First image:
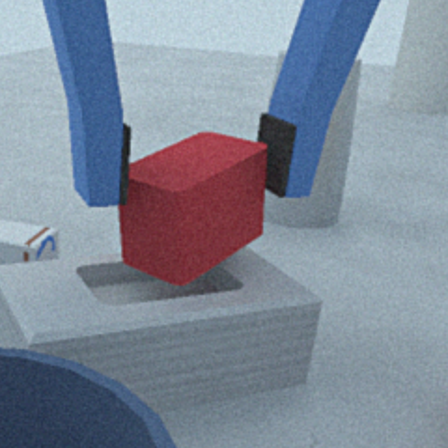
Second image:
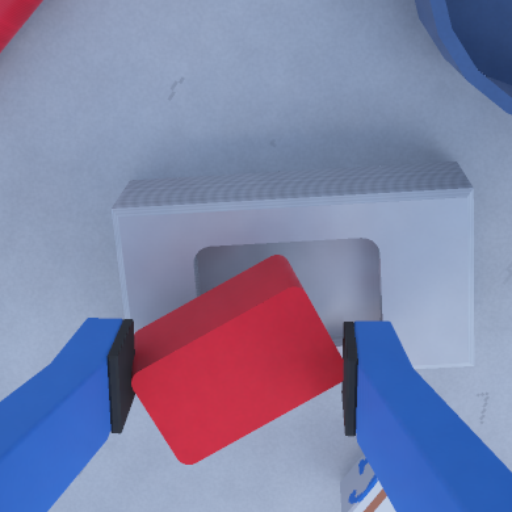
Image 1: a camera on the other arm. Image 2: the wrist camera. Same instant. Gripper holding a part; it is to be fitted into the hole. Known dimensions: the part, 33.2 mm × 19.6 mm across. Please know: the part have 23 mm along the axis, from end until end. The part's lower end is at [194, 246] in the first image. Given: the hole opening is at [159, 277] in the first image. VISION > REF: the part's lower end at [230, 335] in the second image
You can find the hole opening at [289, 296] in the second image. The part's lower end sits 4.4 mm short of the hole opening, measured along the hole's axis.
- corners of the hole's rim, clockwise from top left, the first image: [71, 266], [204, 252], [249, 288], [103, 307]
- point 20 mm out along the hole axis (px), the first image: [166, 195]
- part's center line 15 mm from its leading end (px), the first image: [193, 189]
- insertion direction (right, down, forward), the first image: [-0.06, 0.90, 0.42]
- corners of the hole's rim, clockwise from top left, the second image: [191, 247], [379, 236], [383, 343], [202, 353]
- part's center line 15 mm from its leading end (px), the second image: [237, 362]
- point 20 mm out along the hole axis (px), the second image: [287, 336]
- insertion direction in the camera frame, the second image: [0.01, -0.33, 0.94]
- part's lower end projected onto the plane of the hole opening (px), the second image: [231, 326]
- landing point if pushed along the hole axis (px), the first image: [192, 263]
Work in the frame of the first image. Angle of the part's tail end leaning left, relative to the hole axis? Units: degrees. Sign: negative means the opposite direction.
6
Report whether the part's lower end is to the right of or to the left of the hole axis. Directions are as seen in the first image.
right
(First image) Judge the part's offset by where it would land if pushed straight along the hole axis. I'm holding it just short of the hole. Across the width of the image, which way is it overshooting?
To the right.
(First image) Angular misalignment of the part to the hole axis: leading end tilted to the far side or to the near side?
far side
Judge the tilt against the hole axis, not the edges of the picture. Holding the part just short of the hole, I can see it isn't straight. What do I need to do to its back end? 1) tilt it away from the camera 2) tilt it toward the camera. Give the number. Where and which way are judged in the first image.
1
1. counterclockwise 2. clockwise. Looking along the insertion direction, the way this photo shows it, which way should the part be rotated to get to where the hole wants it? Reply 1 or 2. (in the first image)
2
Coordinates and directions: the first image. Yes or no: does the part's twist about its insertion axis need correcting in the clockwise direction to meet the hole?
Yes
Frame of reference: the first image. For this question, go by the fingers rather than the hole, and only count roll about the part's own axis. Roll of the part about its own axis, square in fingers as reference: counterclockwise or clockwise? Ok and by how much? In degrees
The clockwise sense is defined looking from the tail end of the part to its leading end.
29° counterclockwise
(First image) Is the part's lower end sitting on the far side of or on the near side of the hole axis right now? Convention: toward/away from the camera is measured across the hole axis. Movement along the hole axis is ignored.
far side
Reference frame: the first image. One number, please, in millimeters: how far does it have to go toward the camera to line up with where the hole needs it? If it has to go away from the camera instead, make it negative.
+10 mm
